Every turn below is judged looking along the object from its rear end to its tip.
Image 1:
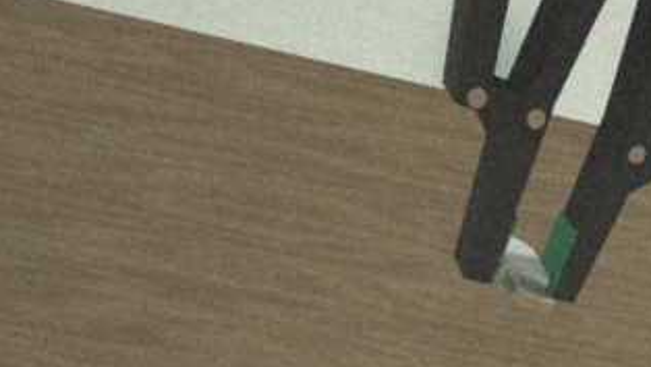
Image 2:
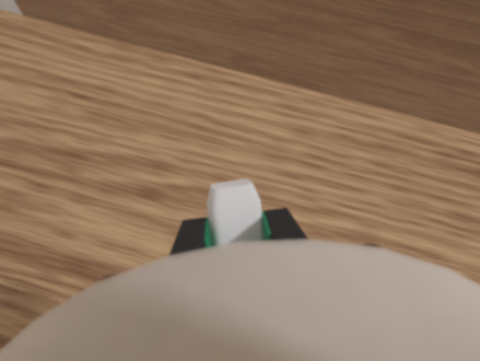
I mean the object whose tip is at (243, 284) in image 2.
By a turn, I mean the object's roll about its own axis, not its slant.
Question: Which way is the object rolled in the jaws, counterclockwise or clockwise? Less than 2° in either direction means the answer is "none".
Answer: counterclockwise
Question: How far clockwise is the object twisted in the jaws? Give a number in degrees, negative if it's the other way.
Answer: -10
